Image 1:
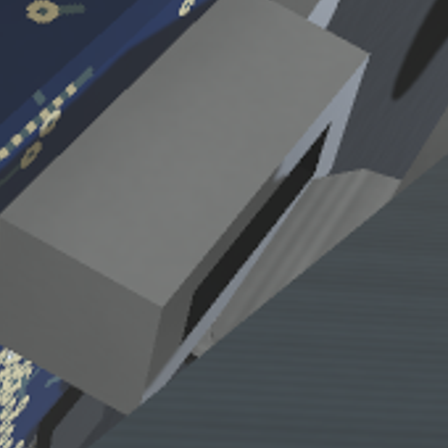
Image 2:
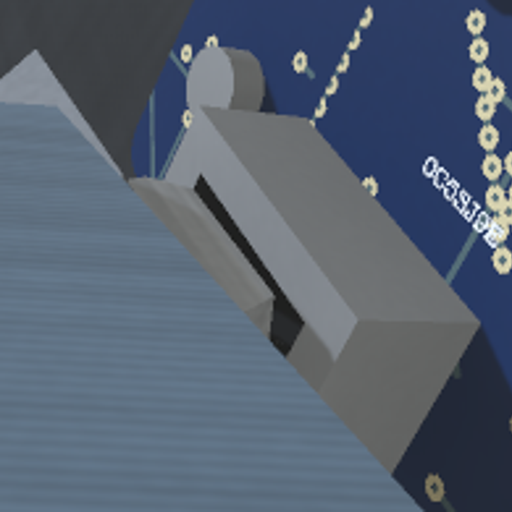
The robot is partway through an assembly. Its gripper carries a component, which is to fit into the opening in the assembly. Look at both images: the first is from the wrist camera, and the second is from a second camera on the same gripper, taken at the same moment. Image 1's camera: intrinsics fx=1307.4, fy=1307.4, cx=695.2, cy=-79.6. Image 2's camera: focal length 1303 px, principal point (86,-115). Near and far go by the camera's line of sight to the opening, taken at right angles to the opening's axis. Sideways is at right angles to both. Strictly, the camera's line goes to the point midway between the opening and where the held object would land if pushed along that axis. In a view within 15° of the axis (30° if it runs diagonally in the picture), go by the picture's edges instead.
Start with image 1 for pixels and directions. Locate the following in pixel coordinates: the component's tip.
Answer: (269,272)
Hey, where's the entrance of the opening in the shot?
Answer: (259,227)
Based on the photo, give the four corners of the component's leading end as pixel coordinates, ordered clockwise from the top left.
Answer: (312,179), (321,222), (223,372), (209,329)
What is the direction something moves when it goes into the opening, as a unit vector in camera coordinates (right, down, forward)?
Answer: [-0.88, -0.48, 0.02]
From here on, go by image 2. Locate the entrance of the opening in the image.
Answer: (230,279)
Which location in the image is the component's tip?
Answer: (227,268)
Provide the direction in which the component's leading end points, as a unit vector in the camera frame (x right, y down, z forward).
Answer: [0.93, -0.09, 0.35]
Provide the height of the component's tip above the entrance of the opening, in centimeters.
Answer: 0.18 cm
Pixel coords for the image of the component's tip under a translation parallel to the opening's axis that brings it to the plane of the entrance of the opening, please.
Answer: (250,269)
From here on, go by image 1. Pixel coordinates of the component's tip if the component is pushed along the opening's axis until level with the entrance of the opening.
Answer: (243,258)
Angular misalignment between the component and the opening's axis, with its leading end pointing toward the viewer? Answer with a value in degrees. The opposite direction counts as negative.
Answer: -14.8
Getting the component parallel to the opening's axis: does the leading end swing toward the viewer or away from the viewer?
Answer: Toward
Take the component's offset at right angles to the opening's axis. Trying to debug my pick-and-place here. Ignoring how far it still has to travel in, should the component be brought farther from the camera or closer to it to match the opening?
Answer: Closer
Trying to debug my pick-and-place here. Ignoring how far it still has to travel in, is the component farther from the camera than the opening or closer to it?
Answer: Farther
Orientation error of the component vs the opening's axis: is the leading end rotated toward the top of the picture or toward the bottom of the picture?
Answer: Down
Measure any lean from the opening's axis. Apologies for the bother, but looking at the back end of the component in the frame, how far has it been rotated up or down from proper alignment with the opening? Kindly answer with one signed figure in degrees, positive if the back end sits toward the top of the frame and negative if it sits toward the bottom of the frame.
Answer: +9.4°
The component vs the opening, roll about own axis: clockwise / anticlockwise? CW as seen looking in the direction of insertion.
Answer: Anticlockwise
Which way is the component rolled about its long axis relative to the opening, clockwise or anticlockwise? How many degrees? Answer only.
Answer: Anticlockwise, 5.2°
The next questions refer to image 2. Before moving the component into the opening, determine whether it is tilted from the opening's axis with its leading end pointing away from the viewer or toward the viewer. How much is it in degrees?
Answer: Toward, 11.9°
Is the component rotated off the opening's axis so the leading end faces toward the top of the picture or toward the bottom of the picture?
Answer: Up
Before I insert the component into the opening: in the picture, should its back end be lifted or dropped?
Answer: Lifted
